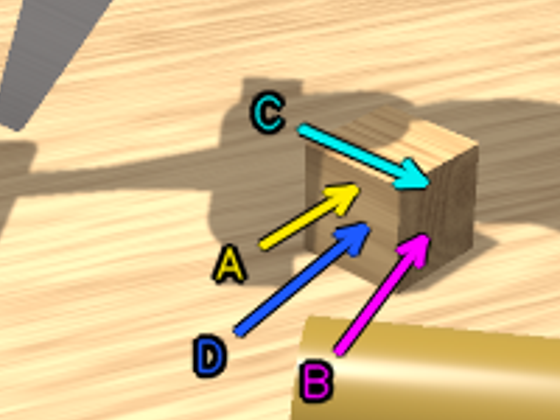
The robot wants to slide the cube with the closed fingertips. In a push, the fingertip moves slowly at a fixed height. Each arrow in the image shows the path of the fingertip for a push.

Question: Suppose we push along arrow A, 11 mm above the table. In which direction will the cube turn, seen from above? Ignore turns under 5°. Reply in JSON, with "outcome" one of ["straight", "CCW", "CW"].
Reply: {"outcome": "CW"}
